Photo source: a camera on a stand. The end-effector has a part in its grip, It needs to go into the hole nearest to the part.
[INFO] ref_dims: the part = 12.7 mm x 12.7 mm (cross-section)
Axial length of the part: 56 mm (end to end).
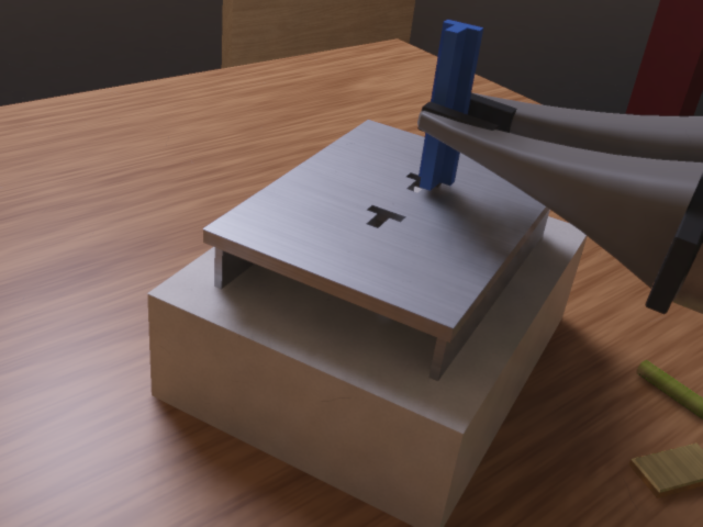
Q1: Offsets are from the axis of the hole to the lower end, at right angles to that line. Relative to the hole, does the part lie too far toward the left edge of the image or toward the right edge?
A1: It lies too far toward the right edge.
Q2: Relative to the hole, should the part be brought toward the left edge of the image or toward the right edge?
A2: It should be brought toward the left edge.
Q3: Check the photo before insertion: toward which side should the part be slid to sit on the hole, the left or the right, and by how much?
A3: The left, 4.4 mm
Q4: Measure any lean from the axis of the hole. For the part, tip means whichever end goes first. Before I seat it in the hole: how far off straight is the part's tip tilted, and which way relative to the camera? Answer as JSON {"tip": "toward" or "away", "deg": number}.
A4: {"tip": "toward", "deg": 1.7}
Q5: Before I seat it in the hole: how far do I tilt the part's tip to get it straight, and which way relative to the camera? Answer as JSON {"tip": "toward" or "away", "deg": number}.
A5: {"tip": "away", "deg": 1.7}
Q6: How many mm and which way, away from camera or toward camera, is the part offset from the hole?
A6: 1.8 mm toward the camera.
